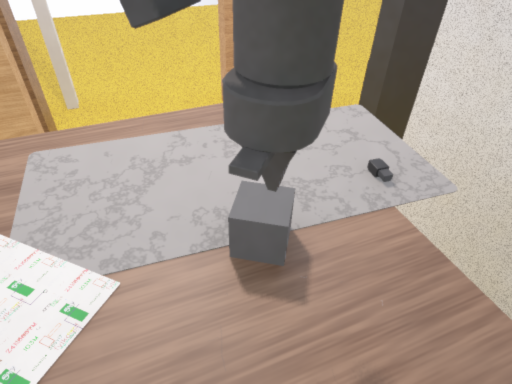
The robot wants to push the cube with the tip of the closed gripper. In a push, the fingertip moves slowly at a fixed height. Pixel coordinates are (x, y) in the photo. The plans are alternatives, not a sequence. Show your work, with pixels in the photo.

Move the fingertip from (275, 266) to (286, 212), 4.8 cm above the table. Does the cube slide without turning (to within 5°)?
Center of mass: (262, 222)
Looking along the push, its line passes 2.2 cm right of the center of mass.
Pushing on the right turns it counterclockwise.
Answer: No

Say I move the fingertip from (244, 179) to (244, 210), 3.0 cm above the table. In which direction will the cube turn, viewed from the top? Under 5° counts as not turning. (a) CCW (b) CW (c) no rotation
Center of mass: (262, 222)
Looking along the push, its line passes 1.8 cm right of the center of mass.
Pushing on the right turns it counterclockwise.
Answer: a
